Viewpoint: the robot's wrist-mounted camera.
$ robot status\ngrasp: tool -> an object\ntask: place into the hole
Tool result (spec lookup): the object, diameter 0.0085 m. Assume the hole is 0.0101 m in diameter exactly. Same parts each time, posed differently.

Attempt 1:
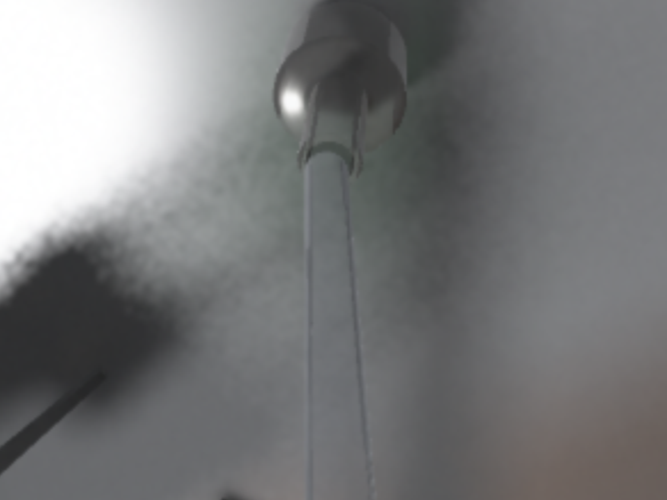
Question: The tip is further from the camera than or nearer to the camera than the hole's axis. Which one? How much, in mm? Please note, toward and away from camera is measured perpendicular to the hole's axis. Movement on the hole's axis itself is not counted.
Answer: 3 mm nearer

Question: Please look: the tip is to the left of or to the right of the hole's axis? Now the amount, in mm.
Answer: 0 mm

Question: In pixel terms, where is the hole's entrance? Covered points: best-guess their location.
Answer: (329, 163)

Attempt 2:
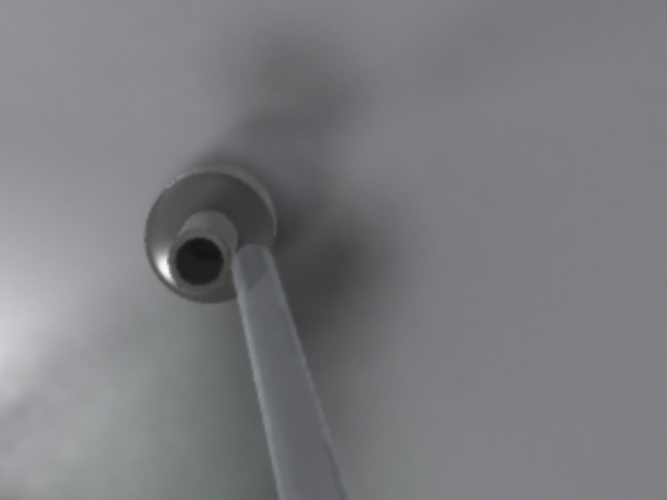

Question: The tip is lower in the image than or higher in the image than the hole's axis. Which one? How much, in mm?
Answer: 1 mm higher

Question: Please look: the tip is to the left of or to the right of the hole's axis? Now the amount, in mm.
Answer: 11 mm right

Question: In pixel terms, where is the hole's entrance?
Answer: (199, 261)

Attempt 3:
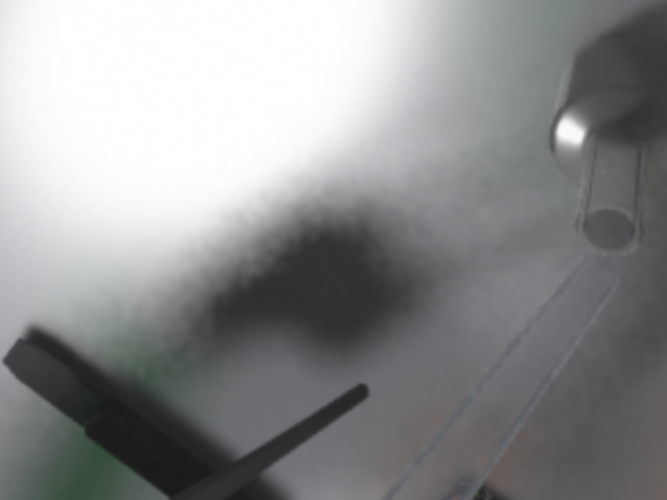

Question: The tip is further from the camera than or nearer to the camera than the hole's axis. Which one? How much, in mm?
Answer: 3 mm nearer

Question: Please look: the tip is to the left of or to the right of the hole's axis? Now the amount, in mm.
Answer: 1 mm left

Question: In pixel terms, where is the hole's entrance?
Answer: (608, 230)
